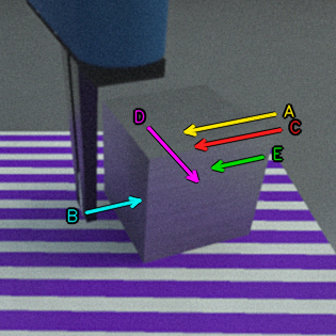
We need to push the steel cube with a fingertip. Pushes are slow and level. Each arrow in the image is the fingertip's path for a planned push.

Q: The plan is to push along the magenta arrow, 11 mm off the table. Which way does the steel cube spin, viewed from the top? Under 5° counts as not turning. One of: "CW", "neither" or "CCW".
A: CW
